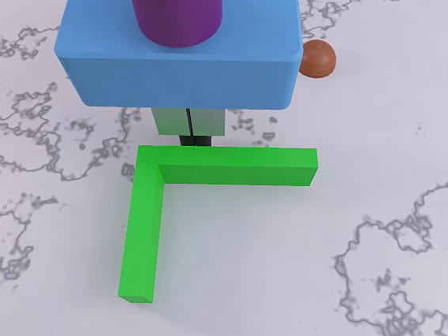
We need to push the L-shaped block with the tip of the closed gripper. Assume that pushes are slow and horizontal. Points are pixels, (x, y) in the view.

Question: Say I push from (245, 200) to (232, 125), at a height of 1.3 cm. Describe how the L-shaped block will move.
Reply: It slides, and turns counterclockwise by about 35° (seen from above).
